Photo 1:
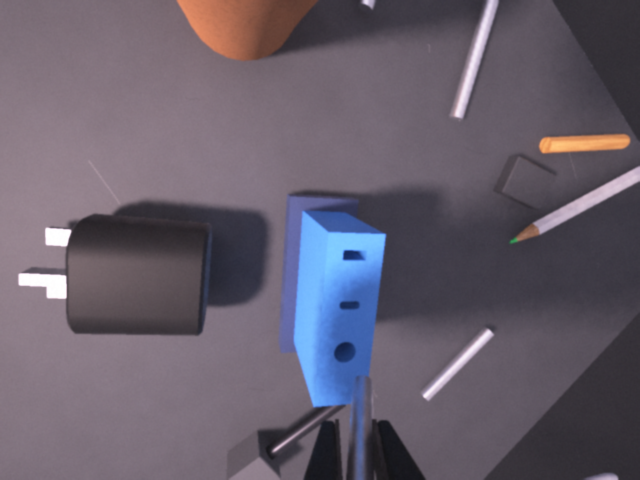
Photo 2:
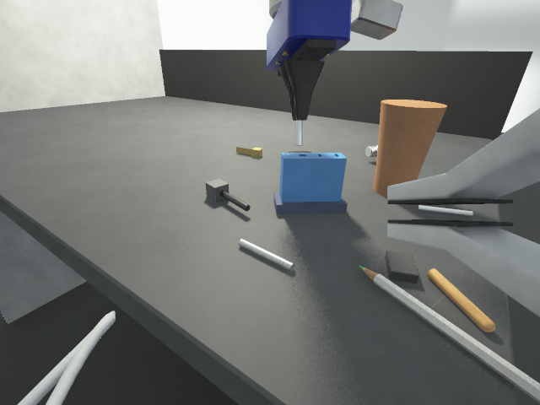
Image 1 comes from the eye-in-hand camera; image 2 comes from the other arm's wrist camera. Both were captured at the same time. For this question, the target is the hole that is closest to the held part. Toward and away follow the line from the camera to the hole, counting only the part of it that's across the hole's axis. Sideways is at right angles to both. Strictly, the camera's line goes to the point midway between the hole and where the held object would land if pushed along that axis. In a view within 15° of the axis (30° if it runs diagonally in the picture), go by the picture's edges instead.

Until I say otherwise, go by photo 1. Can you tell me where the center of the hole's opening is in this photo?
(344, 352)
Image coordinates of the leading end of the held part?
(362, 384)
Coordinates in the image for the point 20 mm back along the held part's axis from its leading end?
(361, 428)
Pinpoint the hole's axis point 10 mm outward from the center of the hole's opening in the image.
(353, 368)
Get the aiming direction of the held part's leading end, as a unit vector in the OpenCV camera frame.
[0.13, -0.21, 0.97]
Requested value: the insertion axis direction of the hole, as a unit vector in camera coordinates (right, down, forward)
[-0.22, -0.22, 0.95]
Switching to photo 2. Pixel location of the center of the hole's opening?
(302, 155)
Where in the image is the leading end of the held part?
(299, 145)
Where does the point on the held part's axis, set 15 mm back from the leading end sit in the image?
(299, 129)
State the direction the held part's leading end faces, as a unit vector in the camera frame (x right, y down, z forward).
[0.02, 0.99, 0.12]
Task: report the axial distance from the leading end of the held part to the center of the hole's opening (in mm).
11.1
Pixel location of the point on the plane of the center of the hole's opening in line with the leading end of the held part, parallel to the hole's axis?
(298, 156)
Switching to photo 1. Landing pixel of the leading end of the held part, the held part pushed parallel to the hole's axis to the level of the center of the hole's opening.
(352, 365)
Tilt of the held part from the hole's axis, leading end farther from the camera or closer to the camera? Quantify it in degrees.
10° farther
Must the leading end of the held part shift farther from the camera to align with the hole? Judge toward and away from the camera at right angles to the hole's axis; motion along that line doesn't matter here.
No
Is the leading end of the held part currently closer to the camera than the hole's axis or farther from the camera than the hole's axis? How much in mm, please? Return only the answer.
6.0 mm farther
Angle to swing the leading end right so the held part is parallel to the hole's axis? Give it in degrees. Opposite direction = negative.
-17
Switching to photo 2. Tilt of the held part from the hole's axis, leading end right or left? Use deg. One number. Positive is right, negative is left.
+5
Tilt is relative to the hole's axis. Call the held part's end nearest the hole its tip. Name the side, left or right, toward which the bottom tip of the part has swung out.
right
